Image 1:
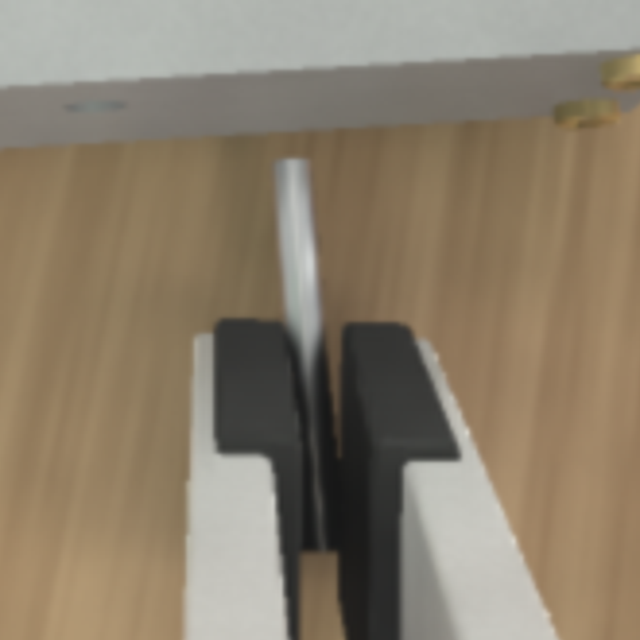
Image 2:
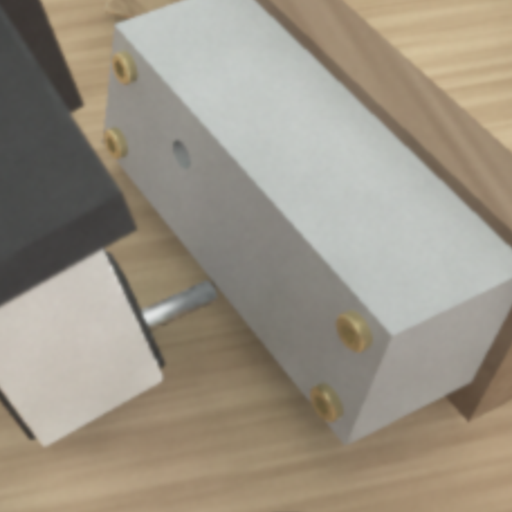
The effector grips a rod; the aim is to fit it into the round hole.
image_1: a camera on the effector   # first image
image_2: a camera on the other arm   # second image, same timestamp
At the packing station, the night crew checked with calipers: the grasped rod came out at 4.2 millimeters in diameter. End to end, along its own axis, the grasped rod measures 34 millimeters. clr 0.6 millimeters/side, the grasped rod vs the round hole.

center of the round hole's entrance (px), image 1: (95, 106)
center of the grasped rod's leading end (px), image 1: (290, 162)
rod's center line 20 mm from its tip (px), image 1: (308, 385)
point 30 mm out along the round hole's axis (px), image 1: (111, 481)
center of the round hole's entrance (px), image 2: (181, 154)
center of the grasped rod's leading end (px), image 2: (210, 291)
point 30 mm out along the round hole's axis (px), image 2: (27, 216)
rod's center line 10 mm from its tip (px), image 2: (160, 313)
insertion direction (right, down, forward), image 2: [0.89, -0.33, 0.30]
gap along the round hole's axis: 3 mm
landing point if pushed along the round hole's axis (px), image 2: (226, 284)
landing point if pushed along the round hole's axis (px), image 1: (287, 126)
